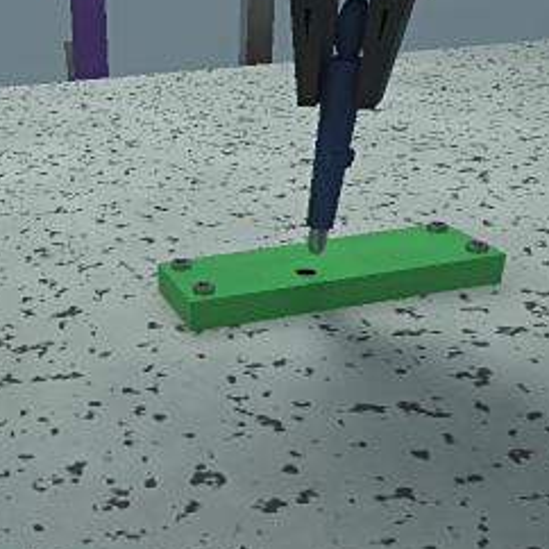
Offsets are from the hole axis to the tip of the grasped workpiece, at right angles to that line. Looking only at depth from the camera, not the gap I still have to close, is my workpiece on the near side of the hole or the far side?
It's on the near side.

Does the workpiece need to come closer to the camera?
No.

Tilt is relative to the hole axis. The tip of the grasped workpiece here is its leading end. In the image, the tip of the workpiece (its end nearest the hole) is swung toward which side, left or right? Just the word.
left

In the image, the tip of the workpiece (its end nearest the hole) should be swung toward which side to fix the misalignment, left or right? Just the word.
right

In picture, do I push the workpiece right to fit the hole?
No

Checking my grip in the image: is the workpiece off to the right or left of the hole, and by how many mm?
Right, 2 mm
